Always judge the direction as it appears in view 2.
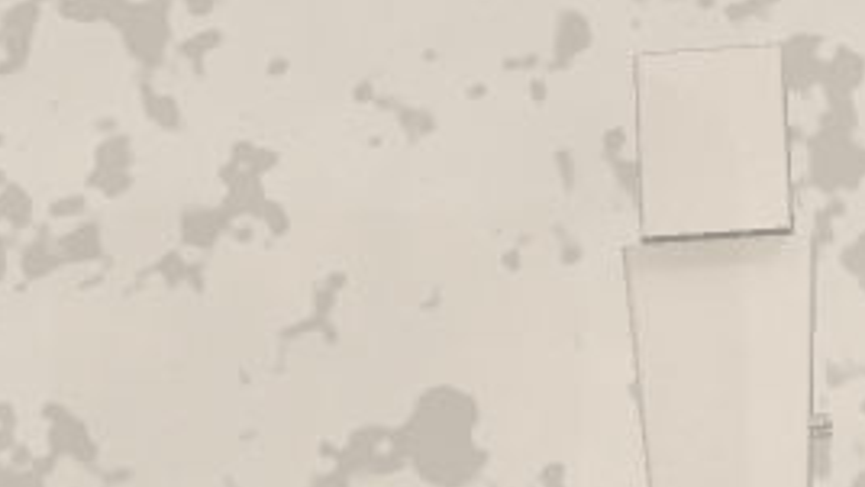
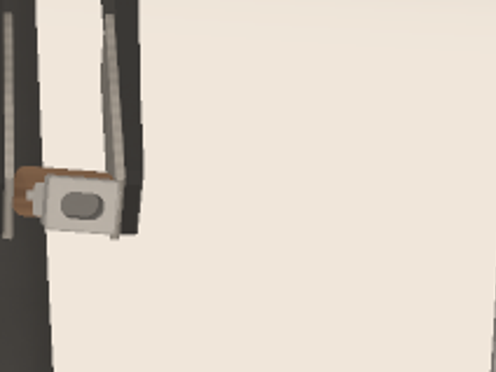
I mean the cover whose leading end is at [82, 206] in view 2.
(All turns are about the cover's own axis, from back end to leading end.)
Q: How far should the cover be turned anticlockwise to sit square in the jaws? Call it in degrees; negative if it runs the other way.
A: +4.0
